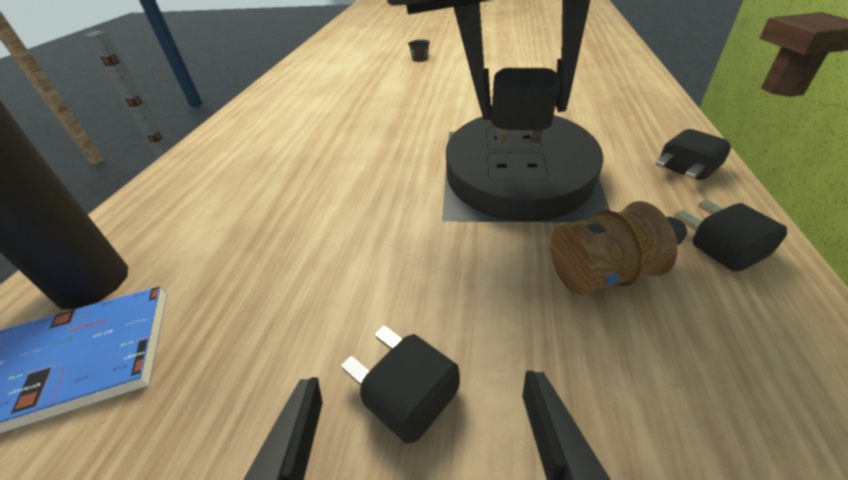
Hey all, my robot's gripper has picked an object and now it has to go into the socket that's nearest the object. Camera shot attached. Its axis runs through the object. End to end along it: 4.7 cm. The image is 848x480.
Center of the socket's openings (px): x=516, y=165
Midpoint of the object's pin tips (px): x=518, y=140
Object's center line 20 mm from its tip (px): x=521, y=116
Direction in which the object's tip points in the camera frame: [0.08, 0.58, 0.81]
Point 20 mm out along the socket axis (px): x=519, y=142
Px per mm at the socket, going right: 1.4
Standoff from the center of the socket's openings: 25.9 mm
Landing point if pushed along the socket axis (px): x=514, y=171
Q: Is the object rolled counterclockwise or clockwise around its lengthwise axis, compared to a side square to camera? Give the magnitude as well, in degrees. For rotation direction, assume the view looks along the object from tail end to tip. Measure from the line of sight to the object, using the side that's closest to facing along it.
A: 4 degrees counterclockwise
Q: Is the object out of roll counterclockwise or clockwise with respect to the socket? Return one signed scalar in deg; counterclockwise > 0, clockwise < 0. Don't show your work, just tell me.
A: -5
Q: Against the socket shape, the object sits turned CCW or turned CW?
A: CW
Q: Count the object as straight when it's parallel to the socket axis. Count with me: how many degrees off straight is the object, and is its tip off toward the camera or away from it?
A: 8 degrees, away from the camera.
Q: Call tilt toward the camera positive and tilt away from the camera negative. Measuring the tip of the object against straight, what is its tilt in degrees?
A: -8°
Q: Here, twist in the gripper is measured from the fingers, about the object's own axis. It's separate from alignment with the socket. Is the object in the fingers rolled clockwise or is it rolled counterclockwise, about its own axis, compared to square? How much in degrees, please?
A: 3 degrees clockwise
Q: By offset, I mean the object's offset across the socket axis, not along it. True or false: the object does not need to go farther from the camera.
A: False
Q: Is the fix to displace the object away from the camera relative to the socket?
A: Yes
